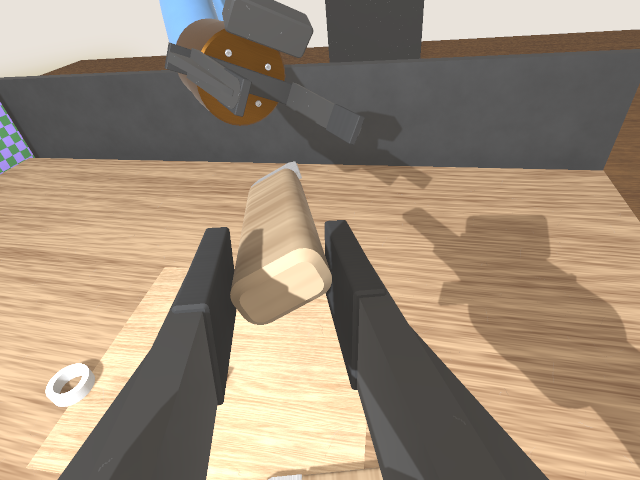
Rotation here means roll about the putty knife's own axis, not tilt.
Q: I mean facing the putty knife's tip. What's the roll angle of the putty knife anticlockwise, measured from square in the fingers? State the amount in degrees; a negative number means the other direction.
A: -27
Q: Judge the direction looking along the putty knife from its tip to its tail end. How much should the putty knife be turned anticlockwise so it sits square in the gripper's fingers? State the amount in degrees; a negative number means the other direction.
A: 27
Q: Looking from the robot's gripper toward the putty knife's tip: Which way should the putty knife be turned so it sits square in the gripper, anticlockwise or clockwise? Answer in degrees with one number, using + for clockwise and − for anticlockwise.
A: 27
